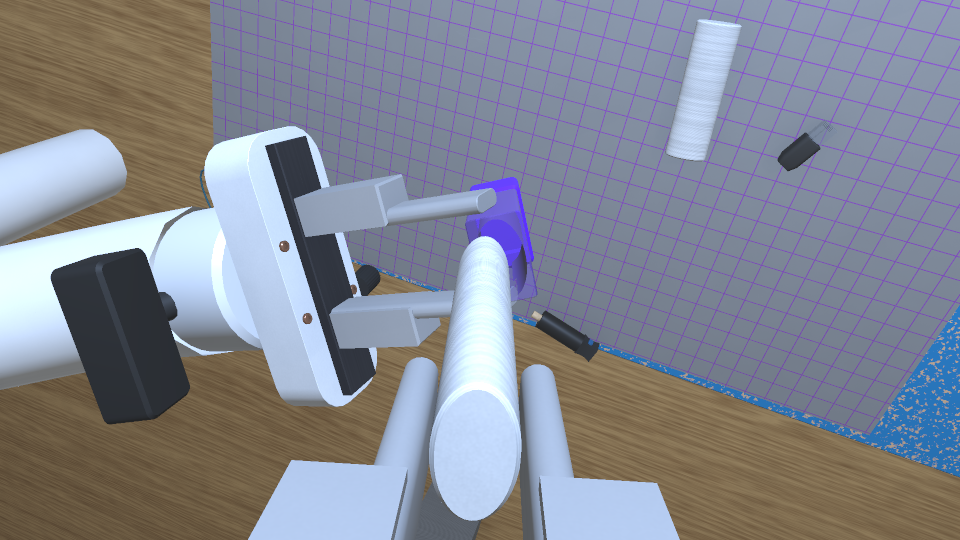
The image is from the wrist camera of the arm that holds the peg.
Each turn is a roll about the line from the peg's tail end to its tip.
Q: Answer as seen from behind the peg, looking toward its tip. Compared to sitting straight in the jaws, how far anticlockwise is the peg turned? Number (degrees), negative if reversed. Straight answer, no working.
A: 0.0
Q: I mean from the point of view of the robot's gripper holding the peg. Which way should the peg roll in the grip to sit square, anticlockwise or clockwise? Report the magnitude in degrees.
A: 0.0°
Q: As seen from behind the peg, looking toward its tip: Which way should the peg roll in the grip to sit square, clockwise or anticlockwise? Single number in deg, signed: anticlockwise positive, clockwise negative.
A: 0.0
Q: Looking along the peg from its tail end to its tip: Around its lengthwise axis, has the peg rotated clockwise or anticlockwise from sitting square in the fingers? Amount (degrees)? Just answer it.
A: 0.0°
